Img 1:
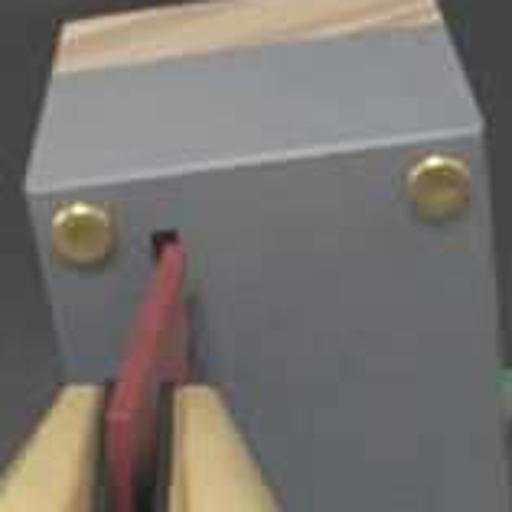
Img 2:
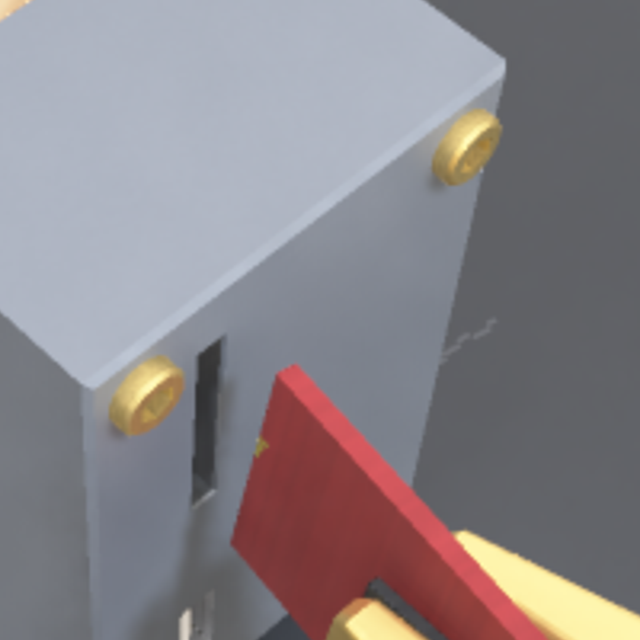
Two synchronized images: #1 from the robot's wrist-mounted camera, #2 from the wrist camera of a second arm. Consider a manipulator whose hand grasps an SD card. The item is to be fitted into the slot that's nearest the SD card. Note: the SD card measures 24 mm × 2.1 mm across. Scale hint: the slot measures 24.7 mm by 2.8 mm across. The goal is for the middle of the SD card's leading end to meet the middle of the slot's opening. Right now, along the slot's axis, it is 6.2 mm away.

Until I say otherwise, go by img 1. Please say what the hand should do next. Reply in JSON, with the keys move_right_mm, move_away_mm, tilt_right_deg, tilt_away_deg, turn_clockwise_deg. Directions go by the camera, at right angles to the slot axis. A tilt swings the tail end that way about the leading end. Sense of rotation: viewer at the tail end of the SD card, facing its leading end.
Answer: {"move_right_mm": 0.3, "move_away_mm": 2.3, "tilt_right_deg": 8, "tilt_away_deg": -1, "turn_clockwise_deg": -9}
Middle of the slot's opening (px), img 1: [181, 331]
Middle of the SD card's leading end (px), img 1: [177, 343]
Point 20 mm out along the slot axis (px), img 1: [177, 433]
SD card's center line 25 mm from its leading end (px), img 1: [136, 481]
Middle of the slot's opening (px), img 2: [207, 427]
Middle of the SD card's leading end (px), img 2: [260, 457]
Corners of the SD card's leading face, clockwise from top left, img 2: [275, 372], [295, 362], [247, 532], [228, 542]
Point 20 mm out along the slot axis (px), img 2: [372, 573]
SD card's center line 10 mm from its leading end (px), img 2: [332, 539]
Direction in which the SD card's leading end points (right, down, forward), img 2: [-0.57, -0.71, 0.41]
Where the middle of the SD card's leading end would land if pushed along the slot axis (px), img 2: [209, 412]
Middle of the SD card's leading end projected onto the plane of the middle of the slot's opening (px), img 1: [179, 314]

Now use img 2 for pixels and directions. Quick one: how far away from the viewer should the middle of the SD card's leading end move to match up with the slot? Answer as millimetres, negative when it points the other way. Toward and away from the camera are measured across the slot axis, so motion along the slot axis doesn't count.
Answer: 2.0

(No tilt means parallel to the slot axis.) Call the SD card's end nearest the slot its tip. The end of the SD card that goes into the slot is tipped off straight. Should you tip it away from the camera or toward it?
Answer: toward

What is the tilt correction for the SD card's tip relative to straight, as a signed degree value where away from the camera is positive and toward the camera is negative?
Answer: -4°
